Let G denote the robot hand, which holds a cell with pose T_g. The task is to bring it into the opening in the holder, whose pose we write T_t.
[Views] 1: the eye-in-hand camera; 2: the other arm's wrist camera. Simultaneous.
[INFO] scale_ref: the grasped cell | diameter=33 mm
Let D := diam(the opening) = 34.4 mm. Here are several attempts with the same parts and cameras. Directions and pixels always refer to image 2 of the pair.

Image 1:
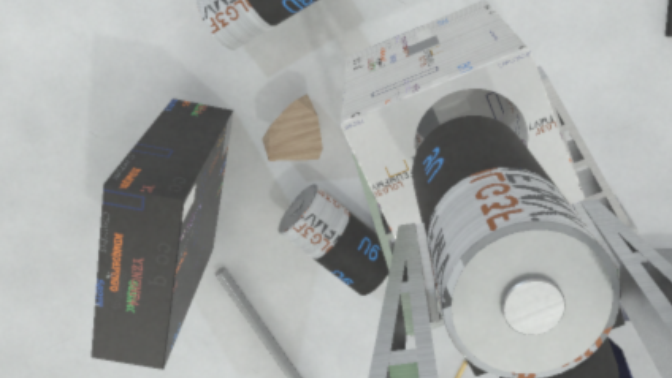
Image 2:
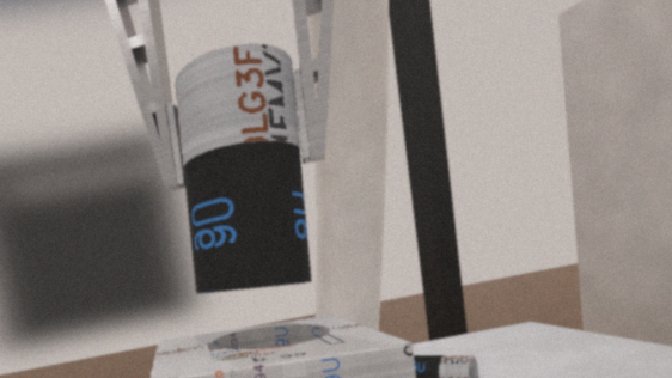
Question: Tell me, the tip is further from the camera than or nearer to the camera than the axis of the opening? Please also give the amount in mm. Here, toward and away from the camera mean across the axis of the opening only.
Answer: Nearer, 1 mm
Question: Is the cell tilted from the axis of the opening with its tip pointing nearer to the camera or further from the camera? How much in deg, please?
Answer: Nearer, 5°

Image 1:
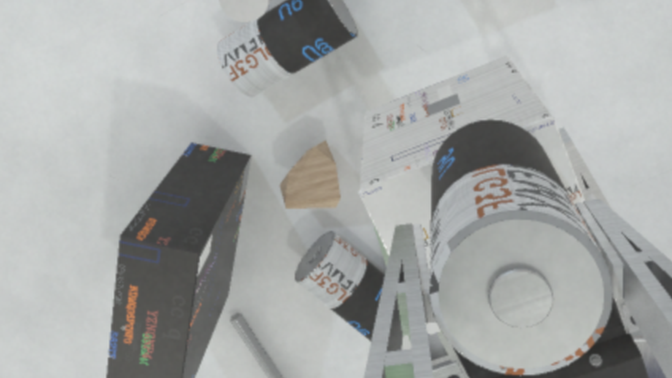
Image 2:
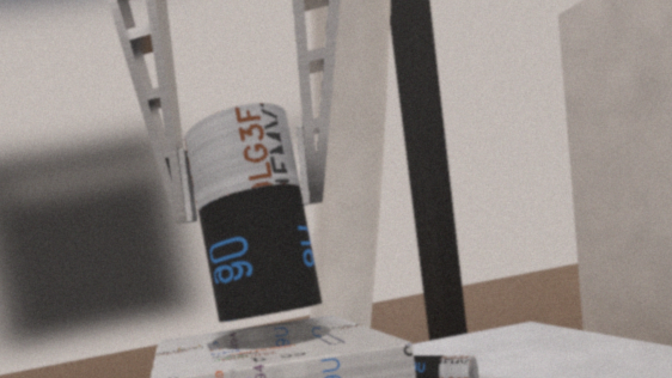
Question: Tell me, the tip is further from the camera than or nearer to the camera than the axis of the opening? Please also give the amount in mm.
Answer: Further, 14 mm
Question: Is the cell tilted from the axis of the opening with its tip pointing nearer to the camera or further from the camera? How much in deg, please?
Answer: Nearer, 7°
